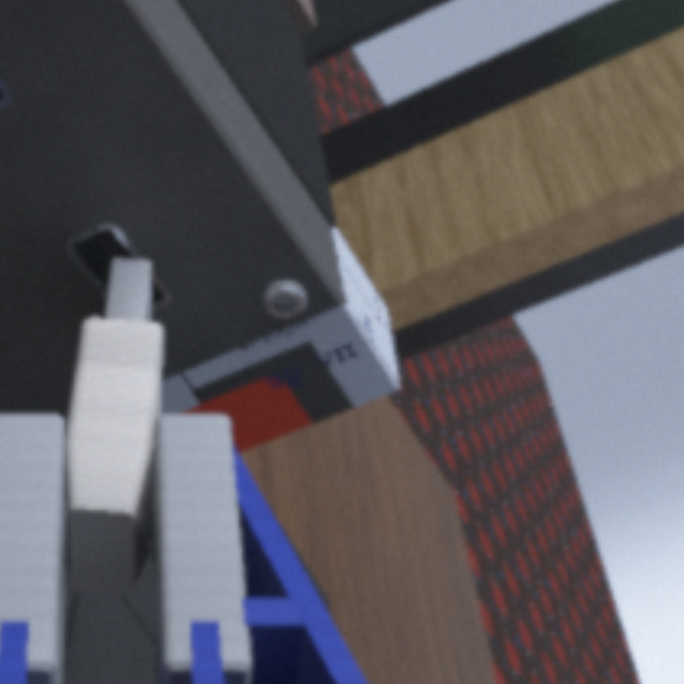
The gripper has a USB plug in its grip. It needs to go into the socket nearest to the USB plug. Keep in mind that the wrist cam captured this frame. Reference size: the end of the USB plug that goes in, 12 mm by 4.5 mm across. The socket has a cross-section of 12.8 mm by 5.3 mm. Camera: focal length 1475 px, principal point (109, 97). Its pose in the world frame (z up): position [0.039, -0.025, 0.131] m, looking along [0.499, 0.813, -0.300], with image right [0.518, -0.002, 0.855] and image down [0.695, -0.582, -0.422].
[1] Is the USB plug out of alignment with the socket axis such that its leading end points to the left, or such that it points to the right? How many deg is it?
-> 5° right

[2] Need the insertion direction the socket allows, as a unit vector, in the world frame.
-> [0.00, 1.00, 0.00]

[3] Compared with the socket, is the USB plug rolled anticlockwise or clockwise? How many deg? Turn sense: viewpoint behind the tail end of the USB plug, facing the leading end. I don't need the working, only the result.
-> 31° clockwise

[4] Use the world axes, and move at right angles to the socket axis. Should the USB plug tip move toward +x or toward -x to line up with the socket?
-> -x

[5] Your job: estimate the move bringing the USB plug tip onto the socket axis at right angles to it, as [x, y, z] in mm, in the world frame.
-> [-2.8, 0.0, 0.0]

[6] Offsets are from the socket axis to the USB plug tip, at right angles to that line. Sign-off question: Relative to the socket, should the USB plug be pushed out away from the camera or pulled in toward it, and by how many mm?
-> In toward the camera, 2.4 mm

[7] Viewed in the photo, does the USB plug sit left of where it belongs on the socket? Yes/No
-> No
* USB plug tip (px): (131, 296)
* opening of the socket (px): (119, 272)
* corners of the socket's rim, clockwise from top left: (69, 245), (109, 227), (166, 298), (127, 316)
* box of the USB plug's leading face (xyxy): [112, 256, 152, 335]
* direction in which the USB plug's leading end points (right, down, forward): [0.09, -0.59, 0.80]
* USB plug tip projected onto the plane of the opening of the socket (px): (131, 288)
